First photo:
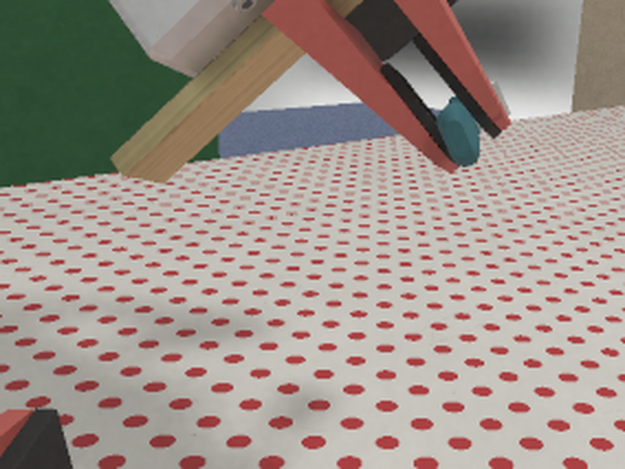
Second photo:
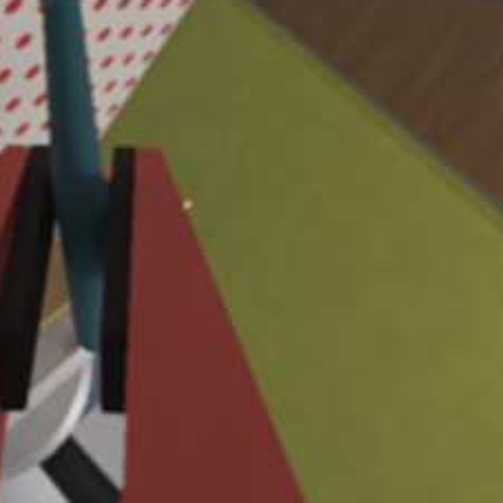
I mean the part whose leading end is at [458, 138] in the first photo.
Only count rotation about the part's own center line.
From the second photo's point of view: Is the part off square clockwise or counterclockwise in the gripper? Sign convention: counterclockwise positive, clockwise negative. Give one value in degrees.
+15
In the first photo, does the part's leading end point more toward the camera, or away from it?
toward
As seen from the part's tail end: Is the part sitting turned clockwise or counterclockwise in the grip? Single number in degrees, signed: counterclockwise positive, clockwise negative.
+15
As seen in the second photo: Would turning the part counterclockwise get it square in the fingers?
no
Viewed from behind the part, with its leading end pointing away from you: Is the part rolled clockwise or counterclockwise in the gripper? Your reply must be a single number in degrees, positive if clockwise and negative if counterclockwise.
-15
